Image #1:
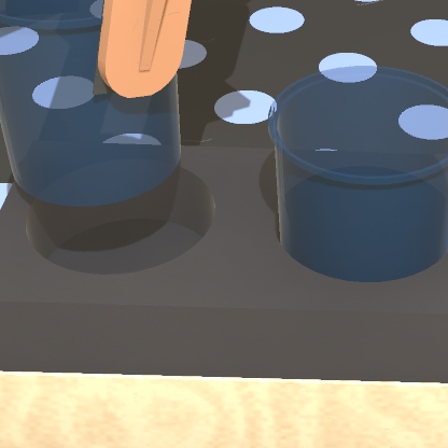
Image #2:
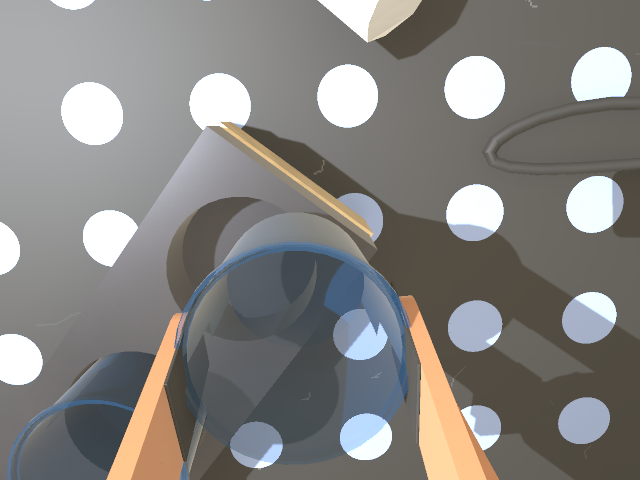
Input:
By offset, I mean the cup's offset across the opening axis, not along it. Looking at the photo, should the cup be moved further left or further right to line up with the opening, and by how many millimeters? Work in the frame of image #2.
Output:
Further left, 19 mm
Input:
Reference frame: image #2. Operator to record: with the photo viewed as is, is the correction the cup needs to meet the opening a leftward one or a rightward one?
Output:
Leftward
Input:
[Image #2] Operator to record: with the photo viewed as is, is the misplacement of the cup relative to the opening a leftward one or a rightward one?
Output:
Rightward
